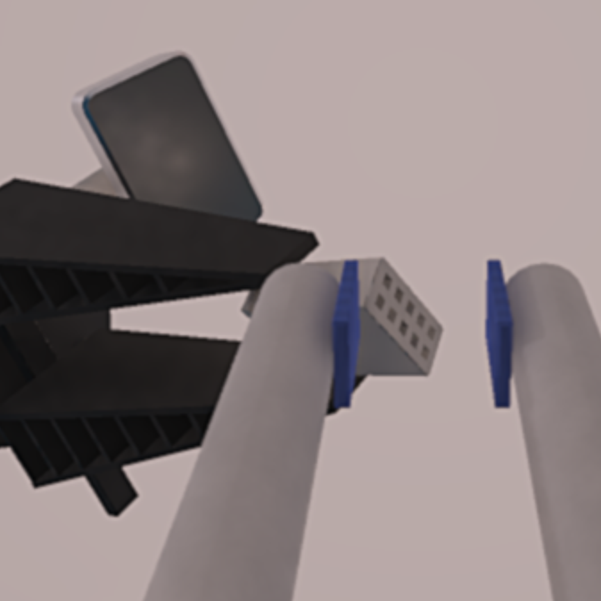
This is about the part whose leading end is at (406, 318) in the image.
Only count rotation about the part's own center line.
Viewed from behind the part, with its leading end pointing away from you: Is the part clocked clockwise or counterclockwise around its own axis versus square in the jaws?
clockwise
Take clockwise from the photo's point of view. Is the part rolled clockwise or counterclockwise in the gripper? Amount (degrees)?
22 degrees counterclockwise
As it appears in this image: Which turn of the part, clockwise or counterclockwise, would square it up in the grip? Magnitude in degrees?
22 degrees clockwise
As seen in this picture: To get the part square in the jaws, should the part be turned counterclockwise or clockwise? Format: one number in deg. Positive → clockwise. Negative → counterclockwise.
22
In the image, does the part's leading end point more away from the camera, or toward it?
toward
